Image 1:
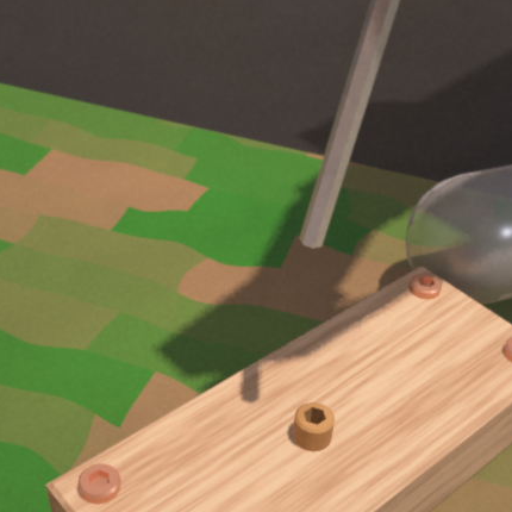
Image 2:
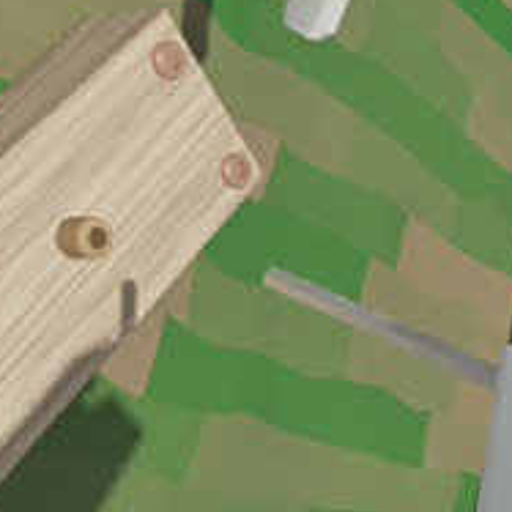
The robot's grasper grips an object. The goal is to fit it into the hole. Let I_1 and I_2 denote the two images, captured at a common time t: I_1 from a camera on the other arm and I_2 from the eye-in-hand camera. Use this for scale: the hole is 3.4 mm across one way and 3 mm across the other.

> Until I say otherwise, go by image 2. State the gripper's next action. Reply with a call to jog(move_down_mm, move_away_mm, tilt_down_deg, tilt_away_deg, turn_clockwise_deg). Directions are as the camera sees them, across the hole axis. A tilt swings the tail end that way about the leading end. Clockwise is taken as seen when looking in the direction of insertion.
jog(-3.8, -3.2, -13, 11, 1)
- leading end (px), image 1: (310, 243)
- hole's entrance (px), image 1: (314, 415)
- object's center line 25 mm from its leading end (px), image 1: (371, 44)
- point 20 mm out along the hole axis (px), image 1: (328, 314)
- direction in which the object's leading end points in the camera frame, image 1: [-0.24, 0.85, 0.47]
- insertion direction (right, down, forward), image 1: [-0.04, 0.74, 0.67]
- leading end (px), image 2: (272, 276)
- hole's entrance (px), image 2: (97, 238)
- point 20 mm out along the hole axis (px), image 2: (207, 243)
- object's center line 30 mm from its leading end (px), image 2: (427, 347)
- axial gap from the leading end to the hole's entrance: 28.2 mm
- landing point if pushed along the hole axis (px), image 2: (114, 266)
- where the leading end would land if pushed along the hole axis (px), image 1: (294, 394)
